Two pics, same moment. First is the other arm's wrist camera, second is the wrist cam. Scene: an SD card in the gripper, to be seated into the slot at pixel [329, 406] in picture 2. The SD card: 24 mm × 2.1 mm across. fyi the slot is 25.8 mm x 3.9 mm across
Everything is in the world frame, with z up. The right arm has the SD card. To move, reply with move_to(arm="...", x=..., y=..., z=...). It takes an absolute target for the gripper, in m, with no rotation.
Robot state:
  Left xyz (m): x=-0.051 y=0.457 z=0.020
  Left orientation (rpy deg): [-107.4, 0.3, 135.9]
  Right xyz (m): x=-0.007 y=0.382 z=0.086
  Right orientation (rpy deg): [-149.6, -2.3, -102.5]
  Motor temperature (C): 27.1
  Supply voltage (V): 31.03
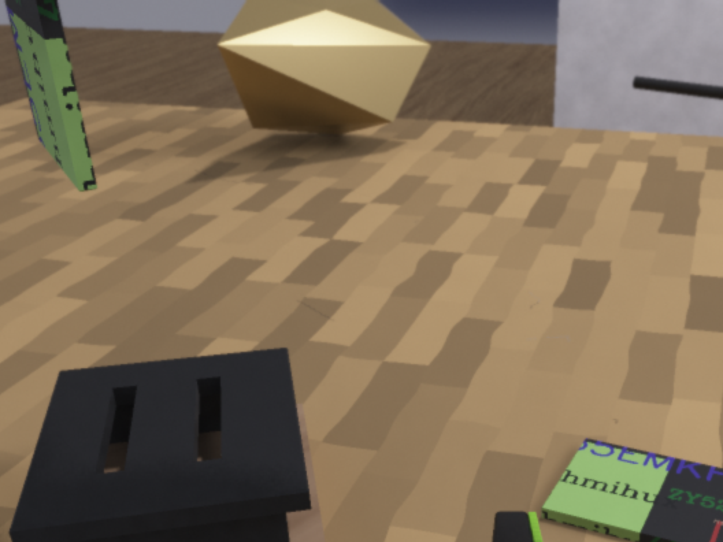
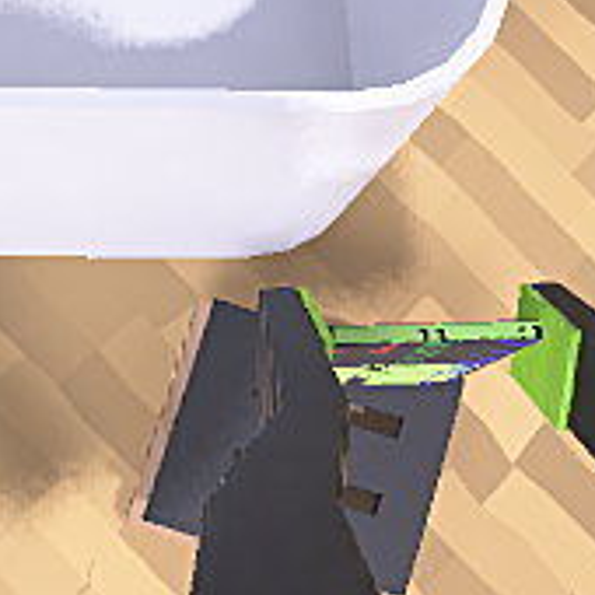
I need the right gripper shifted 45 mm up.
move_to(arm="right", x=-0.007, y=0.382, z=0.131)
